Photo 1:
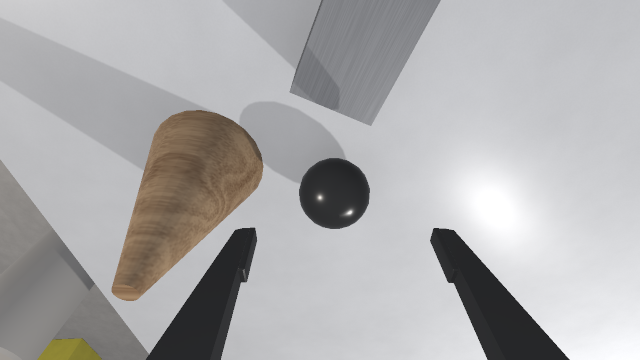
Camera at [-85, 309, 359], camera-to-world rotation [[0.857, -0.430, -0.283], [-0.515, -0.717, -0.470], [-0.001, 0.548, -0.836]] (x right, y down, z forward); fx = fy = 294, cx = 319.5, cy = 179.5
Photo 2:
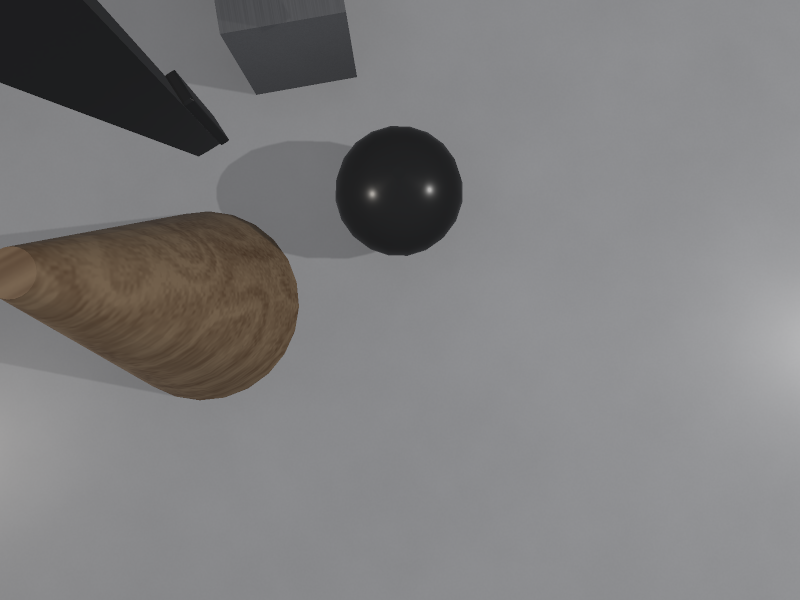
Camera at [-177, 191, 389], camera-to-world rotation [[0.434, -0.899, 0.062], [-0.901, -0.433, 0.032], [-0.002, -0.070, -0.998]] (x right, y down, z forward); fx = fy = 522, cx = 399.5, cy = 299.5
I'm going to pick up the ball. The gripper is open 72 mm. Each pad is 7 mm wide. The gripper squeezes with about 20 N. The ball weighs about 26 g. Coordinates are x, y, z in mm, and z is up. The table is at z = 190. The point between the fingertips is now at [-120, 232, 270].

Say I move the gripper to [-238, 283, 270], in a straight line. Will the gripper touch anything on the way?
Yes
